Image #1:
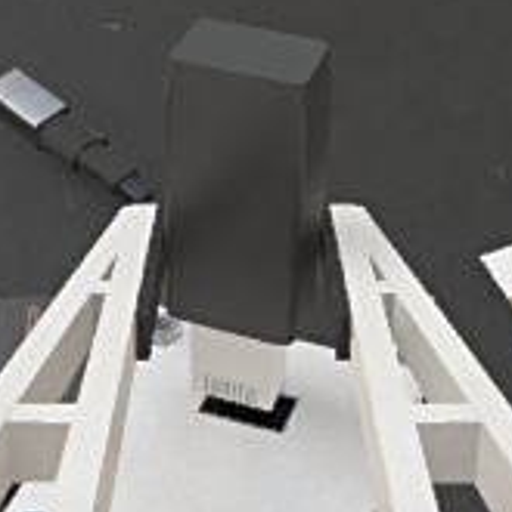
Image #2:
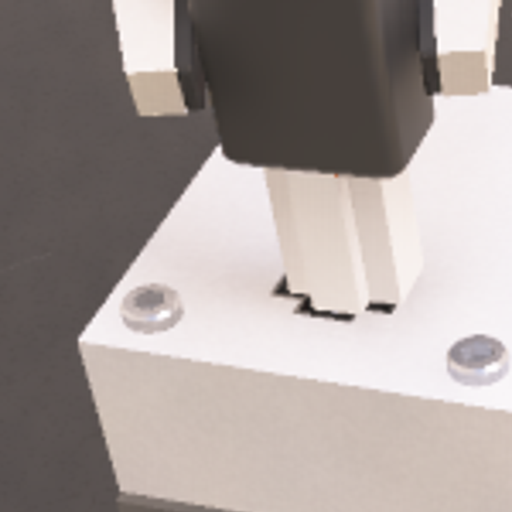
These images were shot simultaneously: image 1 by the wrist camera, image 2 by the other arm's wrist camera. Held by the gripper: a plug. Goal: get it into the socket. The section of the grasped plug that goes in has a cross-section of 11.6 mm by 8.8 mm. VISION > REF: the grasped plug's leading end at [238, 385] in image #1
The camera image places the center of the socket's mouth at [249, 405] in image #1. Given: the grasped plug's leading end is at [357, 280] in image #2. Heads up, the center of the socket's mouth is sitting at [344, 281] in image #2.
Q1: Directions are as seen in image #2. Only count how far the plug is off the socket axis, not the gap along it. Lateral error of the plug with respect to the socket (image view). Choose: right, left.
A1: Right
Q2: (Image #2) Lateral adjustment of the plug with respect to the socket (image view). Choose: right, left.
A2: Left
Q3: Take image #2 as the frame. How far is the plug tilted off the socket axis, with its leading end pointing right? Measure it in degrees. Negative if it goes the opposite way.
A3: 1
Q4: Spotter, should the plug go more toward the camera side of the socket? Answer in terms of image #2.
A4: No
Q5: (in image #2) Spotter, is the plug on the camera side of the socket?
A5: Yes
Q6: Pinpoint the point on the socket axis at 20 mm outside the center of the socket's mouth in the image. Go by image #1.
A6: [249, 297]
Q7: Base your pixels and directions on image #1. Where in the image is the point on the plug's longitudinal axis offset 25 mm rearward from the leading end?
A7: [242, 249]
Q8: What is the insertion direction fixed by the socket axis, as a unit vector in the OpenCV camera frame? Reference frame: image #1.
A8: [0.00, 0.80, 0.60]
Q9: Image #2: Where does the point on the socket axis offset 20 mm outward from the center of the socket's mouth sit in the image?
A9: [313, 96]
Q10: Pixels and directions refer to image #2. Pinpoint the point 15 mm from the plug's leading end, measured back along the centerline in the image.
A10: [330, 141]
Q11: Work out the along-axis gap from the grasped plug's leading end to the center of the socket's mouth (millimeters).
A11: 1.6
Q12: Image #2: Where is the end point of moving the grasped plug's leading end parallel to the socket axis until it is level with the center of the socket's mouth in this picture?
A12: [359, 294]
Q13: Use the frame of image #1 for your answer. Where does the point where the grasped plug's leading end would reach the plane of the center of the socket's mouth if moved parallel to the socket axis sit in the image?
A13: [238, 393]
